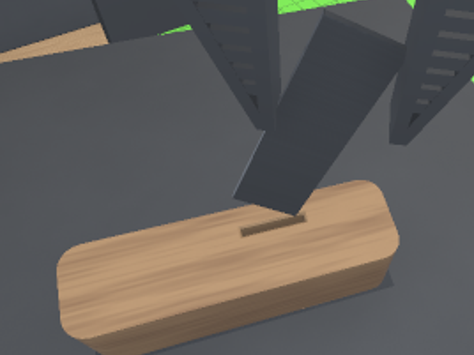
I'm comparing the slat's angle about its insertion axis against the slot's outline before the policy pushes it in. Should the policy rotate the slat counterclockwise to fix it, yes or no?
Yes.
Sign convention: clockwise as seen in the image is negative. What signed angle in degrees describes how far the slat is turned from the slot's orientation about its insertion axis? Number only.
-22
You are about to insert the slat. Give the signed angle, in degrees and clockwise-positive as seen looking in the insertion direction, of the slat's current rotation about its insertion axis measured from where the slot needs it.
+22°
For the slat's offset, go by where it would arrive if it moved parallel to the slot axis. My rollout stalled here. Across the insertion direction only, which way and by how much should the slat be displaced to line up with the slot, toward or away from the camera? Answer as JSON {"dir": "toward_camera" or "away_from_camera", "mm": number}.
{"dir": "toward_camera", "mm": 2.5}
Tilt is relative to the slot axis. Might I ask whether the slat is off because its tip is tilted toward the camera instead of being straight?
Yes
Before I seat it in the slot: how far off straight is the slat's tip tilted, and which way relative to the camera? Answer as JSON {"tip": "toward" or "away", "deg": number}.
{"tip": "toward", "deg": 3}
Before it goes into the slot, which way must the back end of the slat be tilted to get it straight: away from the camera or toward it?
The back end must be tilted 3° toward the camera.
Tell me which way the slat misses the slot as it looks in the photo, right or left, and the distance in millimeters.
Left, 1.9 millimeters
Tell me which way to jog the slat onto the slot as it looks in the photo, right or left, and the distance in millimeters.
Right, 1.9 millimeters
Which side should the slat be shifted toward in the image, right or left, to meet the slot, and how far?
Right, 1.9 mm
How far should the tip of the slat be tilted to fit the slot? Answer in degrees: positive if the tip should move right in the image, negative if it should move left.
+22°
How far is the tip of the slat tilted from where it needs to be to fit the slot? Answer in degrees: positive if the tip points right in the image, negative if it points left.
-22°
